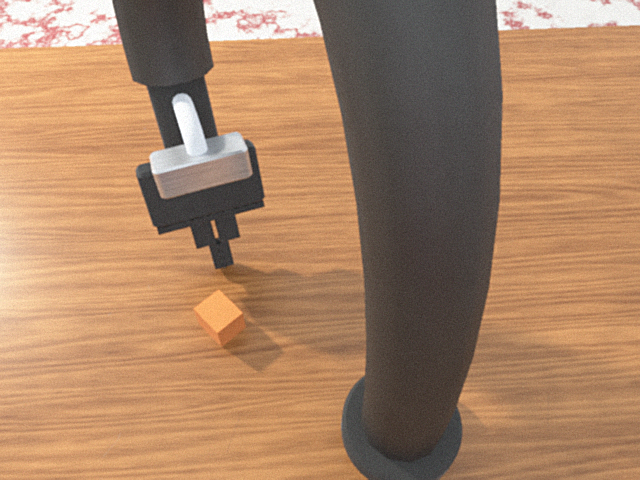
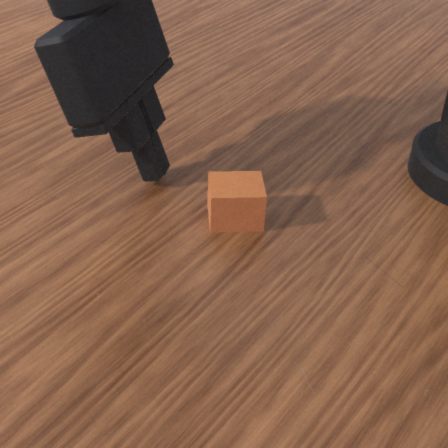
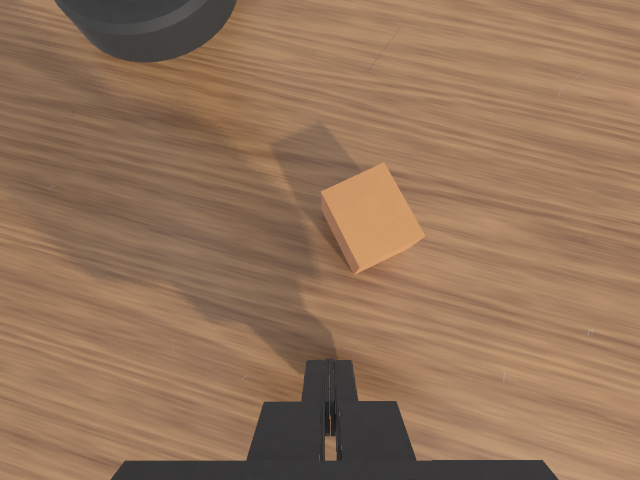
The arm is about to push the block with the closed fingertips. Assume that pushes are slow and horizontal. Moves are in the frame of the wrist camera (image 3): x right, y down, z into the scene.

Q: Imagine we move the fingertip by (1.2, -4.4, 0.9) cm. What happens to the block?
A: It slides along with almost no turn.

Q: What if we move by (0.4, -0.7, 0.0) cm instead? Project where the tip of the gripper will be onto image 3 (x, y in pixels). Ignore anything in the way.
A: (339, 355)
